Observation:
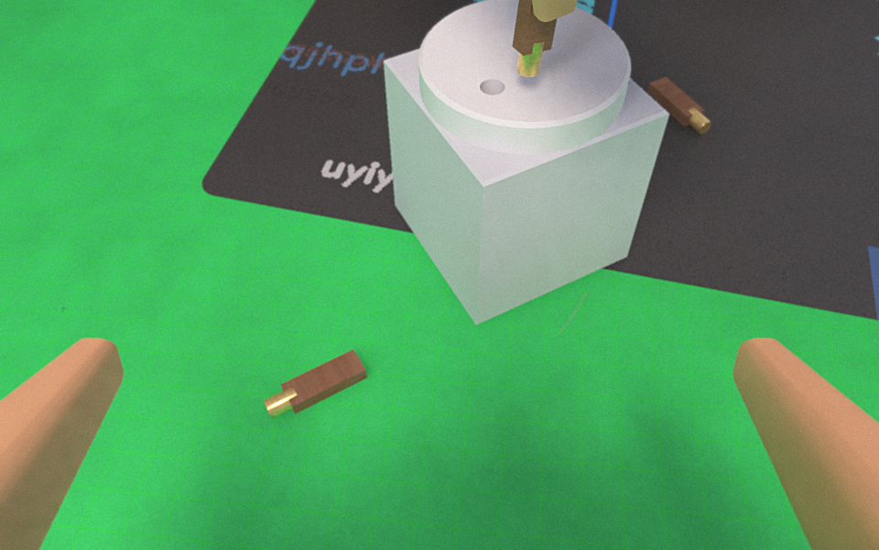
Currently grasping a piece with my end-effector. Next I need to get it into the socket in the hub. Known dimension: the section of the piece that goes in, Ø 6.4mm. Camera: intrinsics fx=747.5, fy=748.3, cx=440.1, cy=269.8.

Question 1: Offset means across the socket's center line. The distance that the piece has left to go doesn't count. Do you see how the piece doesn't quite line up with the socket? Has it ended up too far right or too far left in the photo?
It's ended up too far right.
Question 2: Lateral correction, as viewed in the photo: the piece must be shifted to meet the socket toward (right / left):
Left
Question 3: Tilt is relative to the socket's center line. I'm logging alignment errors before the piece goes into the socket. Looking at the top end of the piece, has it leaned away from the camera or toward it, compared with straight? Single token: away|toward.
away
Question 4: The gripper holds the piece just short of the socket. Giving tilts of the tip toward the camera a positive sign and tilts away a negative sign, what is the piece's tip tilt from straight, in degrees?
+8°
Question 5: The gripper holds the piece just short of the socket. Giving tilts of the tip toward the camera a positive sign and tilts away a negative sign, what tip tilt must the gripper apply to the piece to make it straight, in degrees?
-8°
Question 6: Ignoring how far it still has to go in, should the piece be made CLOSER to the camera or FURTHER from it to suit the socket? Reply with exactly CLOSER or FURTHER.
FURTHER
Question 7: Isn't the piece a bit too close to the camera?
Yes
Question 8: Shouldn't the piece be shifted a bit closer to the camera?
No
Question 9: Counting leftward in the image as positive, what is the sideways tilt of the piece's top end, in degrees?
-4°
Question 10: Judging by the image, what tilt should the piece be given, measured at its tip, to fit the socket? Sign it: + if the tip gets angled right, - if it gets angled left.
4°
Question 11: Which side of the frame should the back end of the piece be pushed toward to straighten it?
Left
